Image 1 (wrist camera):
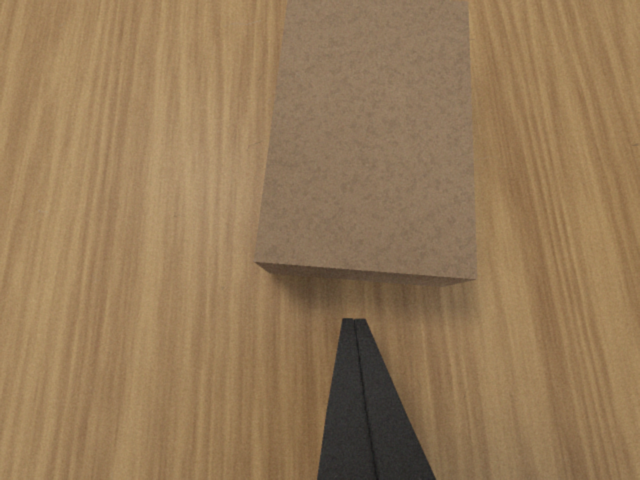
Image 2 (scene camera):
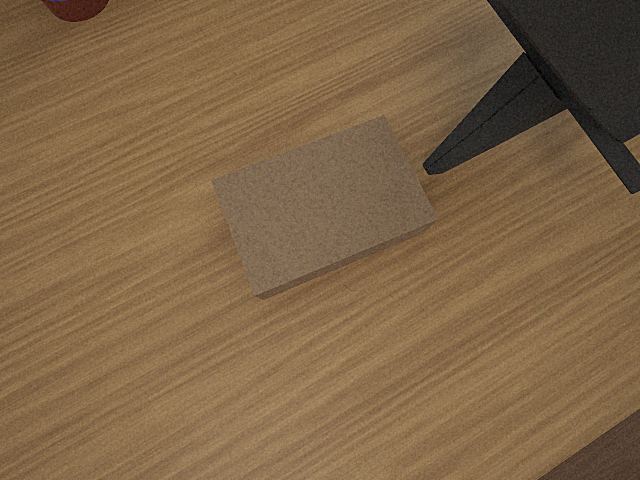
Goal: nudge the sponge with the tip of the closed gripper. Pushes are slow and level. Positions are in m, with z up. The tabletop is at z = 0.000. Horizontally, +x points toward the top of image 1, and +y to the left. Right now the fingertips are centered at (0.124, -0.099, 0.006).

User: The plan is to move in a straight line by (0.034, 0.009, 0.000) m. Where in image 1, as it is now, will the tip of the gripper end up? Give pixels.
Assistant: (325, 234)

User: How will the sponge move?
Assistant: It slides, and turns clockwise by about 10° (seen from above).
